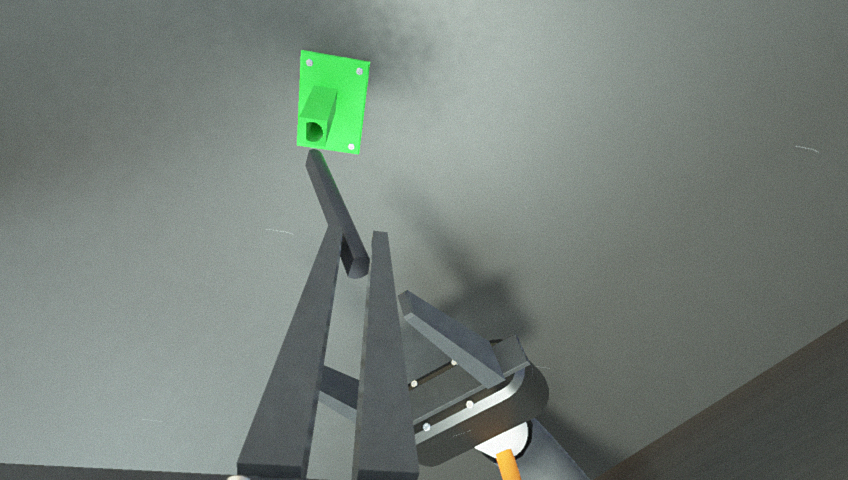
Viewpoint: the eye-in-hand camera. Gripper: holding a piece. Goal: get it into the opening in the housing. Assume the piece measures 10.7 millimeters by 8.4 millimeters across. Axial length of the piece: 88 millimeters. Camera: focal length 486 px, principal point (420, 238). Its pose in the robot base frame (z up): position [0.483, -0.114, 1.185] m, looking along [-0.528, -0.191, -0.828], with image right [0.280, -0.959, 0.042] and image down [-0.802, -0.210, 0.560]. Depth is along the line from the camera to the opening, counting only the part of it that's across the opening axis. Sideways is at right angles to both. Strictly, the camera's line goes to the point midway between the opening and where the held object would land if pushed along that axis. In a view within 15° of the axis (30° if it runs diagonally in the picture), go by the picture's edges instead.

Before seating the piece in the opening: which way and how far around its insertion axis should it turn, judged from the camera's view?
counterclockwise 10°
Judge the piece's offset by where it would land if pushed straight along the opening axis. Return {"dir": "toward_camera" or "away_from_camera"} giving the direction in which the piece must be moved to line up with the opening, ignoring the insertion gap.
{"dir": "toward_camera"}
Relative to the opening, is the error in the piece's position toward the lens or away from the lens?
Away from the lens
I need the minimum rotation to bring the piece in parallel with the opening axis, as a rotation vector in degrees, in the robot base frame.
[-19, 0, 0]
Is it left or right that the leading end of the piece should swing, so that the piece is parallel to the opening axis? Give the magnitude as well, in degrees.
right, 19°
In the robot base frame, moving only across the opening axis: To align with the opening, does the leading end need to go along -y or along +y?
+y
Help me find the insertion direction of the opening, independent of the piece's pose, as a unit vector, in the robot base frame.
[0.00, 0.00, -1.00]
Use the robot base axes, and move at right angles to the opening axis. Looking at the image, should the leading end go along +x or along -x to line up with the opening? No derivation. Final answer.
+x
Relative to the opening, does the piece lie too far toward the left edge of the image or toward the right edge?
It lies too far toward the right edge.
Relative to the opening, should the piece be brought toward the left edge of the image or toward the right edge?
It should be brought toward the left edge.
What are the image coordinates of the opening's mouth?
(312, 132)
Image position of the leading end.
(312, 158)
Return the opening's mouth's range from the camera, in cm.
26.5 cm
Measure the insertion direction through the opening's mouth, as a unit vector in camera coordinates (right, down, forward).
[-0.04, -0.56, 0.83]
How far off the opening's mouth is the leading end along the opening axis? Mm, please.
13 mm
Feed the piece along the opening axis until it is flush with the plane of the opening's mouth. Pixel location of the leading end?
(316, 148)
